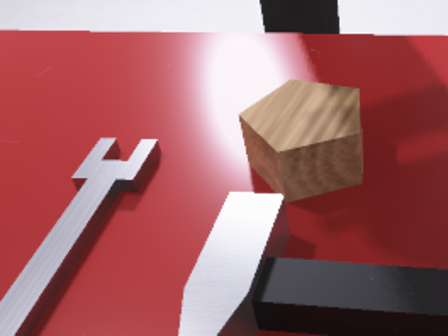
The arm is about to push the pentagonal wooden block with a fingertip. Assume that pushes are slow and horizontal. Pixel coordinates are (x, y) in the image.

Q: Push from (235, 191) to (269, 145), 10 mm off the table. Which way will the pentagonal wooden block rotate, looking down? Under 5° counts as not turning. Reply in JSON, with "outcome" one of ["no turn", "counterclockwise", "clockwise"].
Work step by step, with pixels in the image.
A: In the image, it goes mostly up.
The center of mass is at (308, 137). Projected to the push's height, it's at (309, 147).
The push's line passes left of the center of mass.
Pushing up, left of the center of mass, turns it clockwise.
Answer: {"outcome": "clockwise"}
